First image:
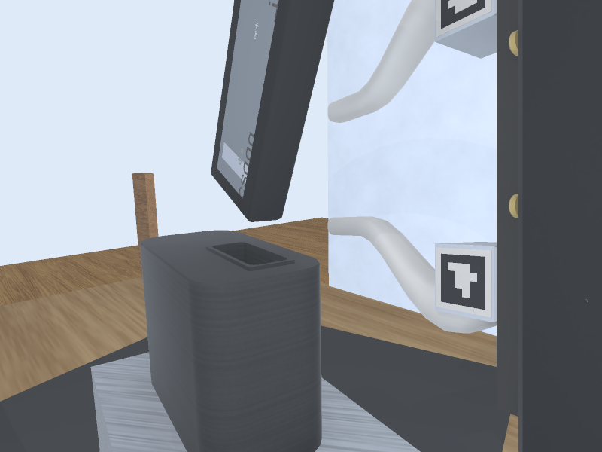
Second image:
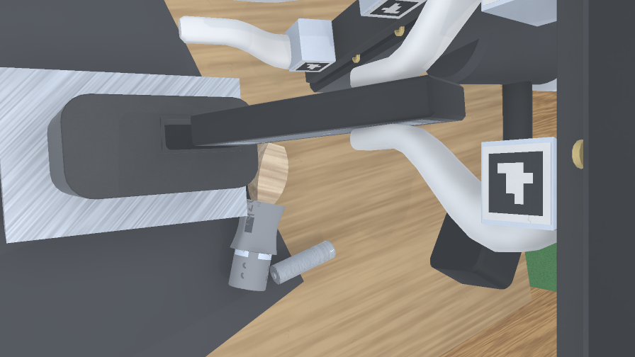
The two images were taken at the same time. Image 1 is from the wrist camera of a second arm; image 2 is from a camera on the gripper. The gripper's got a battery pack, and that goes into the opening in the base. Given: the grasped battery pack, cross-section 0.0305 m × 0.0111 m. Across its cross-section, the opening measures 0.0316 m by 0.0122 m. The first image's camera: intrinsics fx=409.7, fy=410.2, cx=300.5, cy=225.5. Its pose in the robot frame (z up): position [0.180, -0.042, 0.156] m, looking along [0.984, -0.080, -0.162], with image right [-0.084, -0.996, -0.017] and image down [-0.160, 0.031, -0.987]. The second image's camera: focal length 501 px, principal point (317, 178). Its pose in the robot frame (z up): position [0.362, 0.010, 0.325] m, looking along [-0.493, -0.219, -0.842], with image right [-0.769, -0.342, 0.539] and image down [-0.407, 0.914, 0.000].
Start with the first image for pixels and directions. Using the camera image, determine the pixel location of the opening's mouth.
(247, 252)
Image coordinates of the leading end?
(243, 196)
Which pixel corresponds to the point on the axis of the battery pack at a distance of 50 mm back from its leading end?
(277, 16)
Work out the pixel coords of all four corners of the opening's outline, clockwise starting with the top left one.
(210, 246), (243, 241), (290, 259), (251, 265)
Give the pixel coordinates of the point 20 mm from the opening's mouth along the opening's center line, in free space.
(244, 187)
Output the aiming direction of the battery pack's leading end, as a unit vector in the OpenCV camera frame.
[-0.23, 0.85, 0.48]
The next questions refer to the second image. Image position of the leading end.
(219, 131)
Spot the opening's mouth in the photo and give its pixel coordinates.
(204, 133)
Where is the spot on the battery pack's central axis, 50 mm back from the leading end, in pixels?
(332, 115)
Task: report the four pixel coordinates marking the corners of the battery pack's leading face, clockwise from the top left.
(190, 118), (243, 120), (245, 142), (192, 143)
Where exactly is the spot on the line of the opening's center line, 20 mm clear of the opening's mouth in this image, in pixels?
(222, 129)
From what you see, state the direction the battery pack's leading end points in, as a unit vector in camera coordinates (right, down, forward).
[-0.84, 0.05, 0.54]
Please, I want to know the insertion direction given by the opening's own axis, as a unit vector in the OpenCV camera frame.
[-0.54, 0.00, 0.84]
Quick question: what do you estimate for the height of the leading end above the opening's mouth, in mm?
17.2 mm
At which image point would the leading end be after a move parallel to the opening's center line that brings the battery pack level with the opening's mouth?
(203, 134)
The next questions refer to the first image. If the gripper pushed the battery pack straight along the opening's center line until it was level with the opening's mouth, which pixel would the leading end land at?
(246, 252)
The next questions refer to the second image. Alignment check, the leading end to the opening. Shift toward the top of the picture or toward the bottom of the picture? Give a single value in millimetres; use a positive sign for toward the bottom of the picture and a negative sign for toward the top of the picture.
-0.3
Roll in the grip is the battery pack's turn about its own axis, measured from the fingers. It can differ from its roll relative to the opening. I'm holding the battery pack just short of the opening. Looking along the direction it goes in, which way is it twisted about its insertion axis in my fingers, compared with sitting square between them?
Counterclockwise
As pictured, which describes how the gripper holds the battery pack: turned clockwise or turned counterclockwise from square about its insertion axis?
It's held turned counterclockwise from square.
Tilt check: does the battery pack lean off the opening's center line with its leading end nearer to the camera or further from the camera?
nearer
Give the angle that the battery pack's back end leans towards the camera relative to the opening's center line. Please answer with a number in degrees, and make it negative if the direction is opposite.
-24
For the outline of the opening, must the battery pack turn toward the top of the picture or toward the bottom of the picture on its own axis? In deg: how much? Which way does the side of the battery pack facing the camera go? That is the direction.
up, 1°
